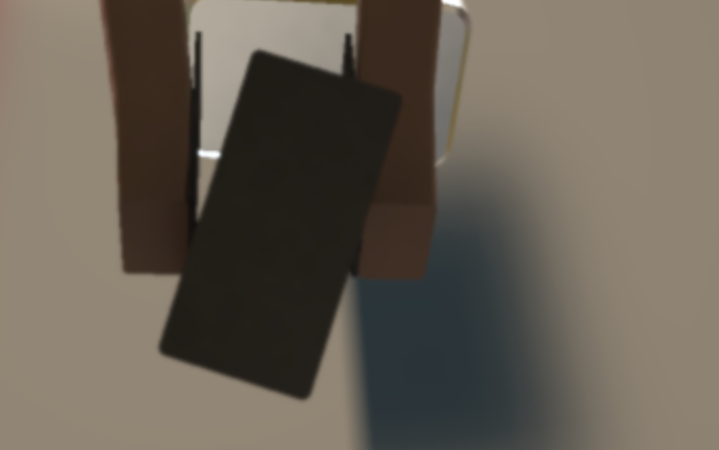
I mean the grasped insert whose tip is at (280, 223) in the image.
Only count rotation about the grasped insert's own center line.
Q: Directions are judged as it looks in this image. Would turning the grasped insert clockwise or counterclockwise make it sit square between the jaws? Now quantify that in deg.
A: counterclockwise, 17°
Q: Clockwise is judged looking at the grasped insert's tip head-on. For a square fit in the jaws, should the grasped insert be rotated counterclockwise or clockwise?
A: counterclockwise
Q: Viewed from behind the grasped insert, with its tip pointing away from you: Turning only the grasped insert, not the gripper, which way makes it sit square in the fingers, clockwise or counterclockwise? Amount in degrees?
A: clockwise, 17°
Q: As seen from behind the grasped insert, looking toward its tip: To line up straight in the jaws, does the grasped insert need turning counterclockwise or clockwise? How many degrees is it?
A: clockwise, 17°
